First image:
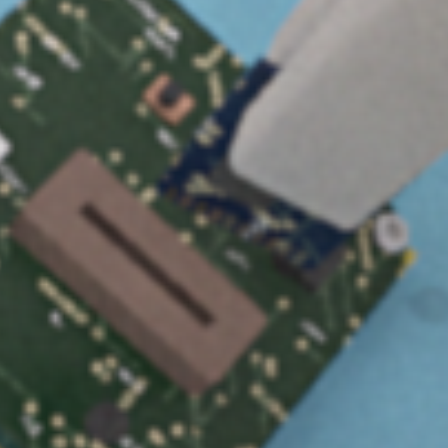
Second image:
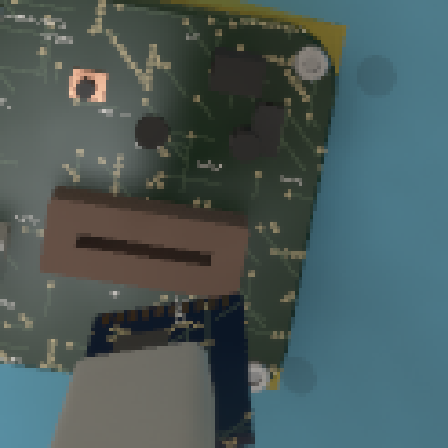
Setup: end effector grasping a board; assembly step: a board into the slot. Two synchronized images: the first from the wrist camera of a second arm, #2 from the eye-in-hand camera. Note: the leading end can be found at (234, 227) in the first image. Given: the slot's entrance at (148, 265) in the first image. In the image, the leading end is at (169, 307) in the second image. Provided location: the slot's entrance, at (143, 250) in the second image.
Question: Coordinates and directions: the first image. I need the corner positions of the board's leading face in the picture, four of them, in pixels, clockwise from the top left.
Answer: (156, 182), (314, 261), (310, 272), (151, 193)
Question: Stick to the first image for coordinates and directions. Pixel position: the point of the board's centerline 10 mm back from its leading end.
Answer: (262, 199)
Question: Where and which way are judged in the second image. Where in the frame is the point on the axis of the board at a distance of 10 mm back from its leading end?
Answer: (166, 340)
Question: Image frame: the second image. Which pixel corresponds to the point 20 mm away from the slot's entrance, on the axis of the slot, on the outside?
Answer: (137, 299)
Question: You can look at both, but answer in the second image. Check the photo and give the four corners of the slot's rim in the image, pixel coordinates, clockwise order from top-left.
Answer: (77, 233), (212, 254), (210, 266), (75, 246)
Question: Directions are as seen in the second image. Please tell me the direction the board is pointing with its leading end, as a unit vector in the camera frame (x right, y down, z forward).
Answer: [0.00, -0.24, 0.97]
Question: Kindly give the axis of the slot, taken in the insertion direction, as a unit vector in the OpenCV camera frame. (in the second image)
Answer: [0.00, -0.20, 0.98]
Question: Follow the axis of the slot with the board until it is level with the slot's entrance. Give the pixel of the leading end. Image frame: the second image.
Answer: (172, 253)
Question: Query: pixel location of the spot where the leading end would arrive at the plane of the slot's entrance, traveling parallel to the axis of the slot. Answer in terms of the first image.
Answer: (176, 289)
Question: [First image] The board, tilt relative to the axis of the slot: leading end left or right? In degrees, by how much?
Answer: right, 1°
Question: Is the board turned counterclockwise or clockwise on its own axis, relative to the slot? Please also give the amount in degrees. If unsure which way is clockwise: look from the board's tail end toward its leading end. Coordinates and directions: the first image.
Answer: counterclockwise, 19°
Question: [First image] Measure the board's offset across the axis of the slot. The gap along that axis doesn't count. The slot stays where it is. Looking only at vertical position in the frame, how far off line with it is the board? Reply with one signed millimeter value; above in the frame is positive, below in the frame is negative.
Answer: -2.6 mm
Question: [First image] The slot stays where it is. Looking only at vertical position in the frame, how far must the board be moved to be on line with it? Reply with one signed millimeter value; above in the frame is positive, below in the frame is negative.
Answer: +2.6 mm
